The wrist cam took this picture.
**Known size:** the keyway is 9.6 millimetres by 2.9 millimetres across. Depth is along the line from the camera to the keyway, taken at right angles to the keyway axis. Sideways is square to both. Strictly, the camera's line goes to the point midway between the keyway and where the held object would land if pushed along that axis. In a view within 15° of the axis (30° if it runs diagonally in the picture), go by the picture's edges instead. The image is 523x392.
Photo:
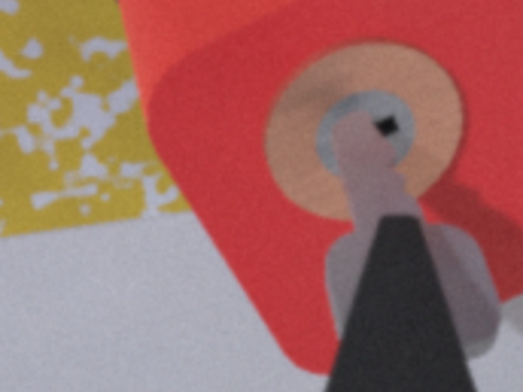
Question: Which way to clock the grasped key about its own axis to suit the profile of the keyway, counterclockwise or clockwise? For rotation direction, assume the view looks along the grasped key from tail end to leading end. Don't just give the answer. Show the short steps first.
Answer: Across its leading end, its midline runs from [348, 118] to [367, 116]
Matched to the keyway, that would run from [349, 120] to [367, 113]
So it's rolled about 23° clockwise
=> Counterclockwise
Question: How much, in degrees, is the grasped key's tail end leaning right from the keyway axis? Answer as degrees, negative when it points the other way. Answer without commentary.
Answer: -7
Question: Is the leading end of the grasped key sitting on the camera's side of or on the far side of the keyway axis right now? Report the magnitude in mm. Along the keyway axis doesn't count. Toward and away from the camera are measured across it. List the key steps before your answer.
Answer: Leading end at [358, 117], keyway at [366, 136]
Gap along the axis ≈ 2.4 mm
Pushed straight in, it lands at [353, 108]
Its miss has a component of 30.2 px towards the camera
Scale that way ≈ 5.97 px/mm
Offset = 30.2 / 5.97 = 5.1 mm
=> 5.1 mm to the camera's side
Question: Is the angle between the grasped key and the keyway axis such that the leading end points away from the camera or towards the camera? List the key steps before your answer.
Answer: Leading end at [358, 117]
10 mm back along its center line: [373, 166]
If it were straight, that would be at [378, 154]
The difference has a component of 9.3 px away from the camera
At about 6.22 px/mm, that's 9.3 / 6.22 = 1.5 mm
Its tail end leans asin(1.5 / 10) = 9° that way, so its leading end points towards the camera
=> Towards
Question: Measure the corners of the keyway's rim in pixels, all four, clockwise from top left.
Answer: [332, 143], [393, 114], [399, 129], [339, 158]
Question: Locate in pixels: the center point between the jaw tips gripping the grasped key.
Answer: [397, 260]
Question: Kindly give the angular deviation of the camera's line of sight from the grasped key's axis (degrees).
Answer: 43
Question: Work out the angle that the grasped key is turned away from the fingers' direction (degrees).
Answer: 19
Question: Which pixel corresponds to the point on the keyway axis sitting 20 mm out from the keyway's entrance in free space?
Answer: [407, 215]
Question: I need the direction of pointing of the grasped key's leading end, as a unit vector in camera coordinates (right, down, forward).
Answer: [-0.22, -0.74, 0.64]
